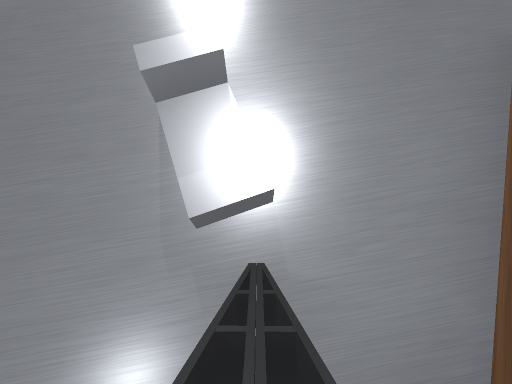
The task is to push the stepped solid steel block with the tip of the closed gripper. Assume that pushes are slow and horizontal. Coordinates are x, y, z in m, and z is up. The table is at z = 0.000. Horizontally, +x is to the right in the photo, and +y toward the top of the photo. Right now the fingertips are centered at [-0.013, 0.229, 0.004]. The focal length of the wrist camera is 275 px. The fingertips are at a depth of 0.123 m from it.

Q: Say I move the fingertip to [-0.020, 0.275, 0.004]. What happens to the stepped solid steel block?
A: It slides, and turns counterclockwise by about 5° (seen from above).

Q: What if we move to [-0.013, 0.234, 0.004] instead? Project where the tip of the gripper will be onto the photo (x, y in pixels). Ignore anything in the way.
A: [256, 259]

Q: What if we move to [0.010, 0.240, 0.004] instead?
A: [306, 245]

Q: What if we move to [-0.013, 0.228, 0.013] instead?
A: [256, 271]
